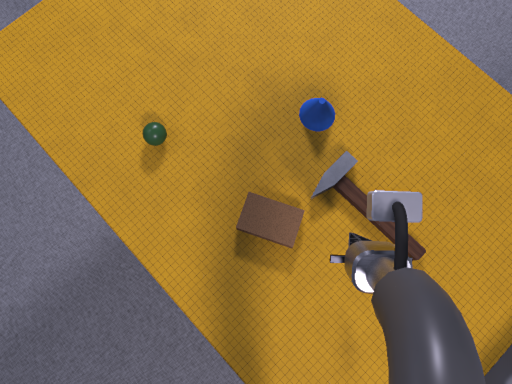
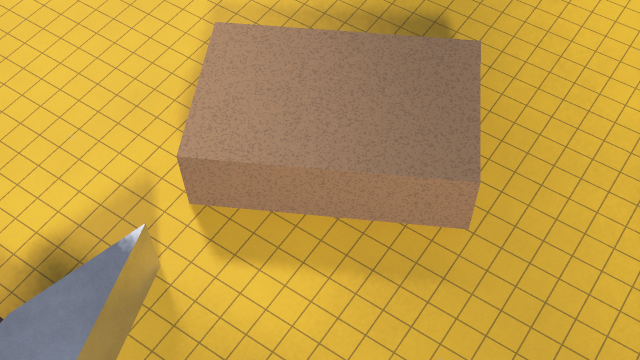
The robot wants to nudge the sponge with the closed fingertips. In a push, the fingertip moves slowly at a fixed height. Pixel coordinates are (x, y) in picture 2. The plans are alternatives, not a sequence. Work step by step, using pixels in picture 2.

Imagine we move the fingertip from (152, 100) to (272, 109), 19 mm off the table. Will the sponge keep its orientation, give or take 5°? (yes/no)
Center of mass: (336, 121)
The line of the push goes through the center of mass.
That leaves almost no lever to turn it.
Answer: yes

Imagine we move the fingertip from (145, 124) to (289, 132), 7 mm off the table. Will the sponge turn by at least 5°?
Center of mass: (336, 121)
The line of the push goes through the center of mass.
That leaves almost no lever to turn it.
Answer: No.

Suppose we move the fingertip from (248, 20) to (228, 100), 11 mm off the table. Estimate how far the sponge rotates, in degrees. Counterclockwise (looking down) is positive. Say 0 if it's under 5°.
Center of mass: (336, 121)
Looking along the push, its line passes 47 mm right of the center of mass.
Pushing on the right turns it counterclockwise.
Answer: 21

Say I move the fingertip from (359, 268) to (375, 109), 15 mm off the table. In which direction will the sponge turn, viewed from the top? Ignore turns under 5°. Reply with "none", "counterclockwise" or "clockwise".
Center of mass: (336, 121)
Looking along the push, its line passes 15 mm right of the center of mass.
Pushing on the right turns it counterclockwise.
Answer: counterclockwise

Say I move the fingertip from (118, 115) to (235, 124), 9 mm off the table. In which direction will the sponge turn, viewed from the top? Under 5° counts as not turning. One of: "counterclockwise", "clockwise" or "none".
Center of mass: (336, 121)
Looking along the push, its line passes 1 mm right of the center of mass.
That leaves almost no lever to turn it.
Answer: none
